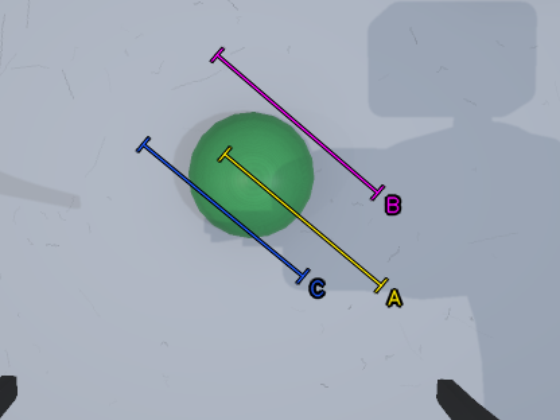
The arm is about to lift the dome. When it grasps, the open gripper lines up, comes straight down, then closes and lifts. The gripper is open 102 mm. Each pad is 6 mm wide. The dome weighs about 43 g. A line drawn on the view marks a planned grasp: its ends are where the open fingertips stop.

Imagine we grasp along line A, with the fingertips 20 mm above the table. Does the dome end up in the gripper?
No.
